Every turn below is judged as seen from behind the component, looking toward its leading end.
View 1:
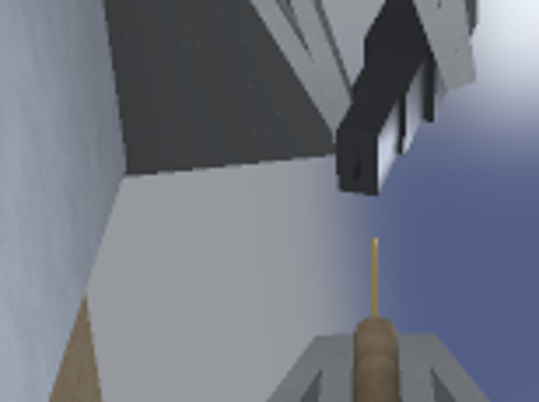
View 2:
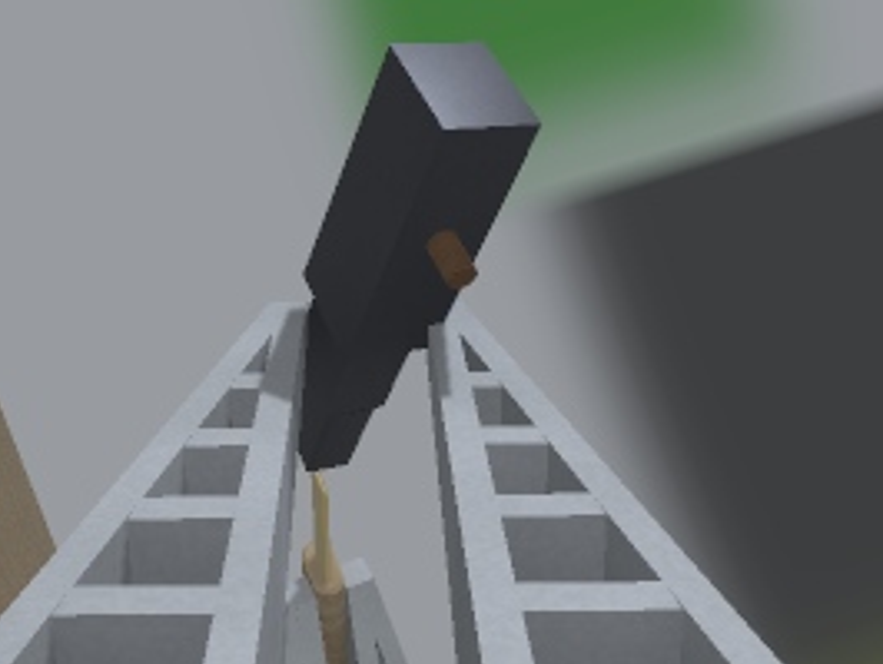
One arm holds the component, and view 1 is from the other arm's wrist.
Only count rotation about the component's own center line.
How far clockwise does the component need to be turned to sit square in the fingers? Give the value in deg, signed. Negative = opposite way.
23

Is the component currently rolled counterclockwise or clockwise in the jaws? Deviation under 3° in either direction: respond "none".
Counterclockwise
